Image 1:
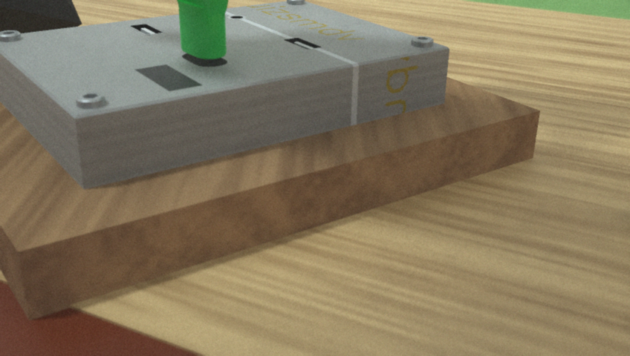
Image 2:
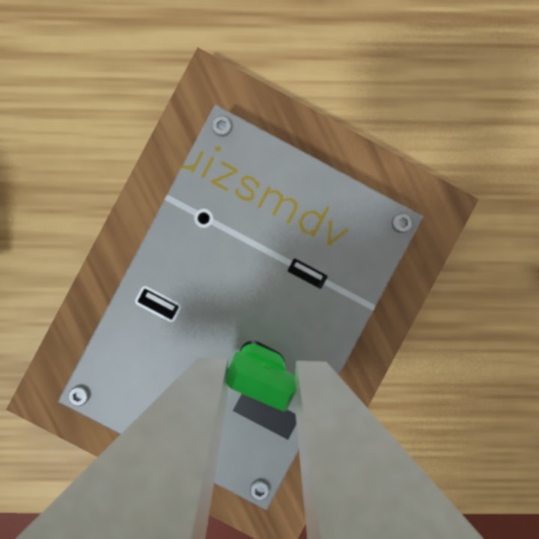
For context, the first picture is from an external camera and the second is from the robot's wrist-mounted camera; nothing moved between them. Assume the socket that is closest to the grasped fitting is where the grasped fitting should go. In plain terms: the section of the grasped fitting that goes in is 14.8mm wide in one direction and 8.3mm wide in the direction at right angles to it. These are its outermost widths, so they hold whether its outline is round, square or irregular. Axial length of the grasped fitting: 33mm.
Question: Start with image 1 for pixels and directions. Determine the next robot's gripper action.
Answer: Twist the grasped fitting 5° clockwise, as seen from its back end. Then push it straight in.
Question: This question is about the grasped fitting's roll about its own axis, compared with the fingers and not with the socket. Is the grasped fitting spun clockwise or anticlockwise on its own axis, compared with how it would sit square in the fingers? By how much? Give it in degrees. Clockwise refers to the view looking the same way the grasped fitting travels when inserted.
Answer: 22° clockwise
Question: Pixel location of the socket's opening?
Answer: (204, 59)
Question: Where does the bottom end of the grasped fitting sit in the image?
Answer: (203, 52)
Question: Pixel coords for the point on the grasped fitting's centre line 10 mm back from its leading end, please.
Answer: (201, 13)
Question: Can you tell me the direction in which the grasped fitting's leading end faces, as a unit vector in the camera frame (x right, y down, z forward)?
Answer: [-0.02, 0.91, 0.42]
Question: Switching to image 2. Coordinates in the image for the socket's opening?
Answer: (262, 358)
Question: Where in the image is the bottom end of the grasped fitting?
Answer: (261, 360)
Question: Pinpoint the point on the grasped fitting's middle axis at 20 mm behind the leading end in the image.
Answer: (261, 377)
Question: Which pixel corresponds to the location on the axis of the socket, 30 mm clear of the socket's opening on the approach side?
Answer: (261, 384)
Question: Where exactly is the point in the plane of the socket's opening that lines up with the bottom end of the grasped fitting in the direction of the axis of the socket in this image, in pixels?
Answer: (261, 359)
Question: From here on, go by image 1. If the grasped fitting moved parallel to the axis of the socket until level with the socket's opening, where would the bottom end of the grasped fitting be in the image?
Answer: (203, 59)
